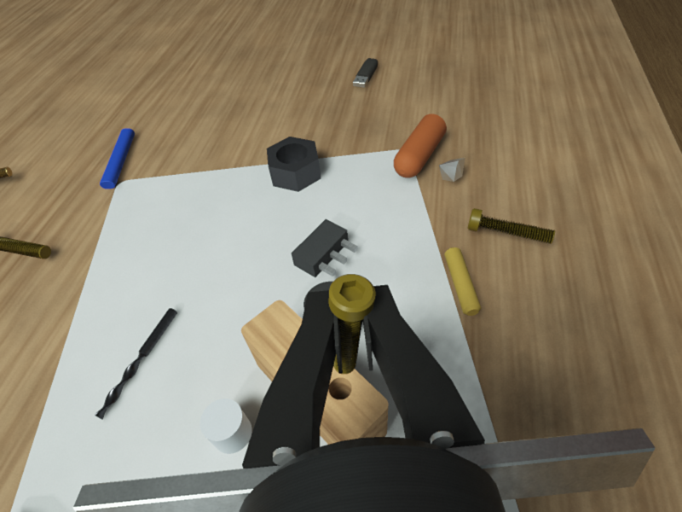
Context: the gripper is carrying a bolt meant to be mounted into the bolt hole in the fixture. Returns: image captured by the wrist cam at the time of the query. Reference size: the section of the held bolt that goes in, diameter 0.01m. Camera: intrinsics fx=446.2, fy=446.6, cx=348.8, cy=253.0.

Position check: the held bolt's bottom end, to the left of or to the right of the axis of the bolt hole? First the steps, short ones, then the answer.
Tip at (344, 363), bolt hole at (340, 388)
Gap along the axis ≈ 22.1 mm
Pushed straight in, it lands at (347, 384)
Its miss has a component of 7.6 px to the right
Scale that way ≈ 2.16 px/mm
Offset = 7.6 / 2.16 = 3.5 mm
Answer: right

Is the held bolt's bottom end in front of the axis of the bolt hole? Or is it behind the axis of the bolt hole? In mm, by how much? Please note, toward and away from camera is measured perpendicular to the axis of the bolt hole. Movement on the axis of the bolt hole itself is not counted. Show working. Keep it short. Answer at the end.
Tip at (344, 363), bolt hole at (340, 388)
Gap along the axis ≈ 22.1 mm
Pushed straight in, it lands at (347, 384)
Its miss has a component of 2.6 px away from the viewer
Scale that way ≈ 2.08 px/mm
Offset = 2.6 / 2.08 = 1.2 mm
Answer: behind, 1.2 mm

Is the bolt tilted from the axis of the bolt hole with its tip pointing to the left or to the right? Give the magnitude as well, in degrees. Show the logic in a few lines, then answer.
Tip at (344, 363)
50 mm back along its center line: (351, 298)
If it were straight, that would be at (335, 299)
The difference has a component of 16.2 px to the right
At about 2.95 px/mm, that's 16.2 / 2.95 = 5.5 mm
Its back end leans asin(5.5 / 50) = 6° that way, so its tip points to the left
Answer: left, 6°
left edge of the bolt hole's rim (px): (328, 390)
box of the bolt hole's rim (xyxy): [328, 377, 351, 399]
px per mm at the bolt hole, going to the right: 2.2
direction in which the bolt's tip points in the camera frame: [-0.06, 0.63, 0.77]
